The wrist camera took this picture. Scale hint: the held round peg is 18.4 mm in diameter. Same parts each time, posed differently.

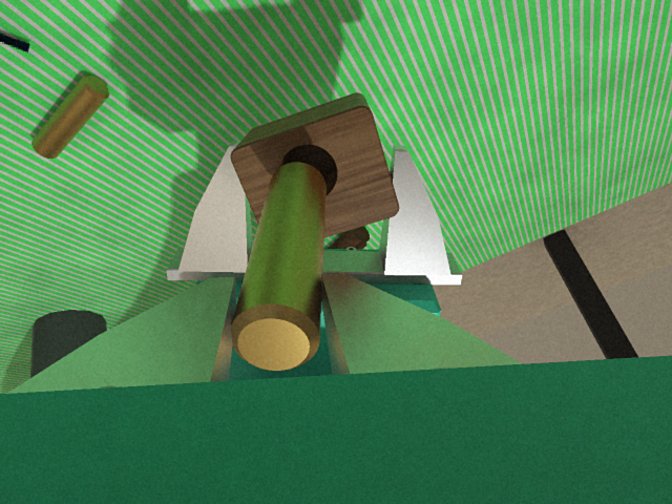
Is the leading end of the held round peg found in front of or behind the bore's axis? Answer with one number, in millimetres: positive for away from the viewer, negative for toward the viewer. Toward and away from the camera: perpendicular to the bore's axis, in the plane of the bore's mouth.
2.3

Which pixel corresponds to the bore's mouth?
[308, 173]

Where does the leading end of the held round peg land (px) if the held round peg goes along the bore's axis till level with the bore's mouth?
[300, 178]

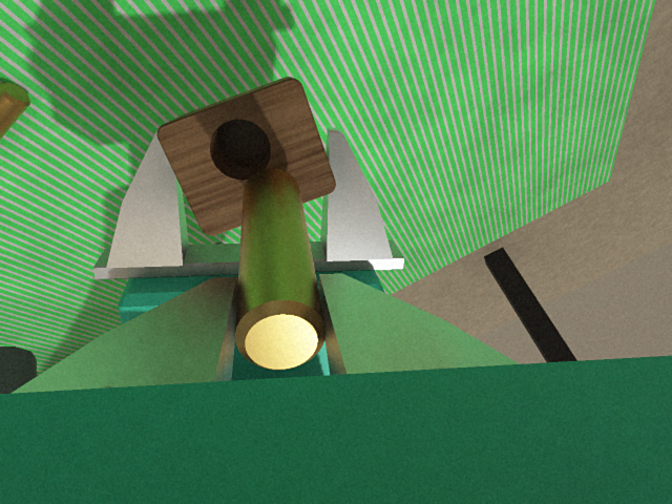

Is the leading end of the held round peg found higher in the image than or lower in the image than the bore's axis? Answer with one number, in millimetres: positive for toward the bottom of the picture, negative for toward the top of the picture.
12.5

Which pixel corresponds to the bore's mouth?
[240, 150]

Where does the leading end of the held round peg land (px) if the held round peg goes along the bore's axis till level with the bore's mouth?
[271, 186]

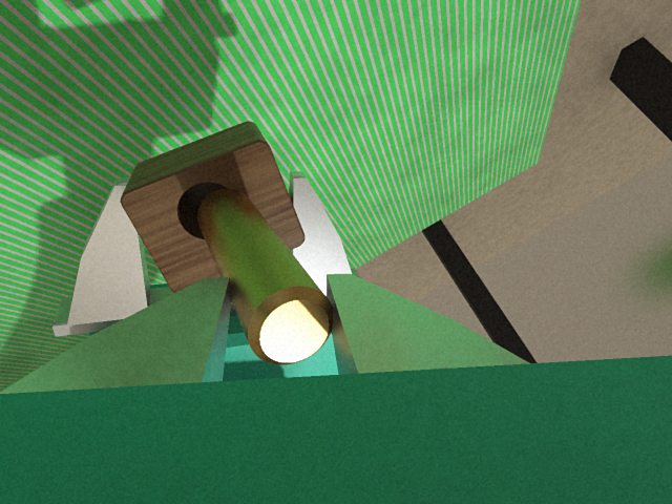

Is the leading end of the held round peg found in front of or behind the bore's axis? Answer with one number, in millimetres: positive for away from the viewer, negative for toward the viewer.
0.3

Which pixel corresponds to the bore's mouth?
[209, 211]

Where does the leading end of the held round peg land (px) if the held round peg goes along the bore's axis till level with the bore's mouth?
[225, 211]

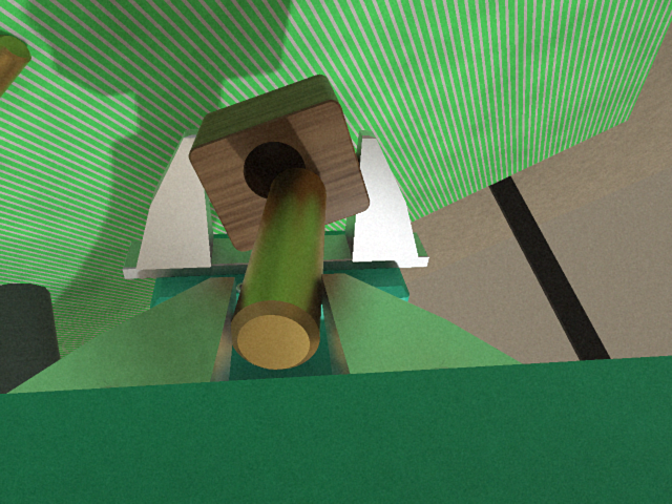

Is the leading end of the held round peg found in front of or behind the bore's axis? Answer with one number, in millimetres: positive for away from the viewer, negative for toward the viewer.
7.1

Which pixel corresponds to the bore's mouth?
[274, 171]

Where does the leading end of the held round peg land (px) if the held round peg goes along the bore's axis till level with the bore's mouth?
[298, 190]
